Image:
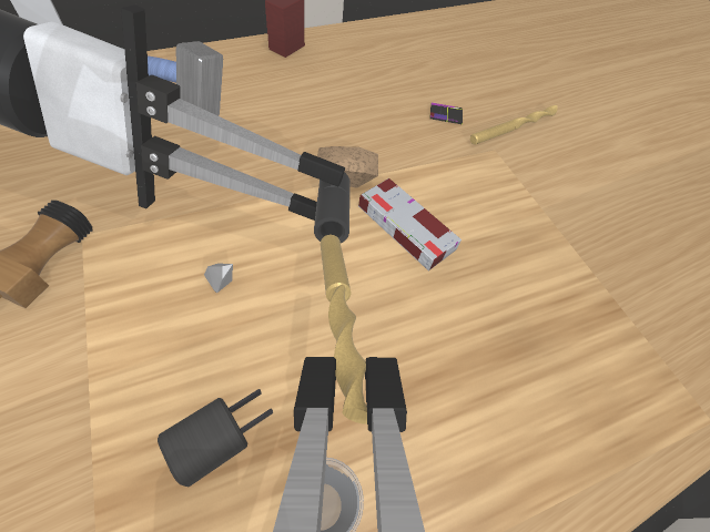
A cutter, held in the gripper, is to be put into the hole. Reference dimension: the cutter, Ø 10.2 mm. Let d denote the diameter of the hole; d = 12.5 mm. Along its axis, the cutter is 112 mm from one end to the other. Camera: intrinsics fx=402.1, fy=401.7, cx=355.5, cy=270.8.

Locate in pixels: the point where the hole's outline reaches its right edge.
(343, 232)
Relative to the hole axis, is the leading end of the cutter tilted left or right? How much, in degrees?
6° left
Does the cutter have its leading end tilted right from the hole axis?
no
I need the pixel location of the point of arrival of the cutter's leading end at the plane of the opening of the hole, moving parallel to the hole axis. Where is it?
(331, 228)
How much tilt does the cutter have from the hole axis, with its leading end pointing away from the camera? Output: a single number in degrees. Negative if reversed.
17
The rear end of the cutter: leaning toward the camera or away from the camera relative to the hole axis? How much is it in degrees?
17° toward
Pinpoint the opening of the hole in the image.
(331, 231)
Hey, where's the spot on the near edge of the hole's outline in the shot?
(332, 222)
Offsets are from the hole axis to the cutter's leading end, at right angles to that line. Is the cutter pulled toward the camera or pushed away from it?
pulled
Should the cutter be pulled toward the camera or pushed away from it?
pushed
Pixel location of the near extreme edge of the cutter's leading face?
(330, 235)
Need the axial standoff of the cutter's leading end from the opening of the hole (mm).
12.3
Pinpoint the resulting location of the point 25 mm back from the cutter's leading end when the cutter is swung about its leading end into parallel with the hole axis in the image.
(327, 278)
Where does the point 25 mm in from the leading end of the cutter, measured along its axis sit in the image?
(333, 265)
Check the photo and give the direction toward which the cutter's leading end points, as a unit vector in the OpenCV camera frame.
[-0.12, -0.48, 0.87]
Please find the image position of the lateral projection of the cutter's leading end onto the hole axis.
(330, 246)
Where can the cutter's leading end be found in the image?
(330, 243)
